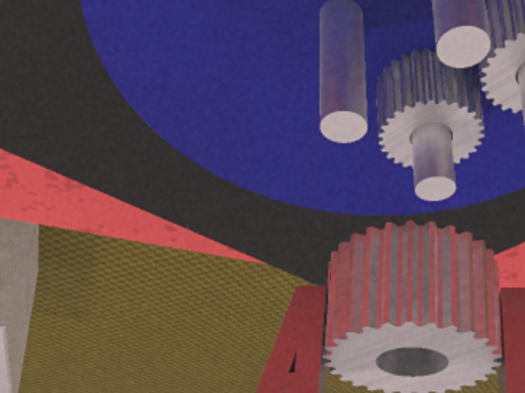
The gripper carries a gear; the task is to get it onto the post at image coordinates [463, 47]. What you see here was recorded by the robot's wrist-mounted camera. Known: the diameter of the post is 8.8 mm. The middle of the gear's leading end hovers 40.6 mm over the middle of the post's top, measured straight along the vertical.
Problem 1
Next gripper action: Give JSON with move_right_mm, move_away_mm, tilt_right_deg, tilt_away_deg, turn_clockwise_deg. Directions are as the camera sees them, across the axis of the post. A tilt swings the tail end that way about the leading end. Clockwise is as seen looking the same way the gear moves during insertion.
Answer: {"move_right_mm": 10.4, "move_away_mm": 1.5, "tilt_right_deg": 3, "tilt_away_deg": 3, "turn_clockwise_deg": 0}
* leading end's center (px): (413, 270)
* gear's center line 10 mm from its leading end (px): (412, 334)
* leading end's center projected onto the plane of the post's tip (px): (399, 48)
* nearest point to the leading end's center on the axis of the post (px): (487, 267)
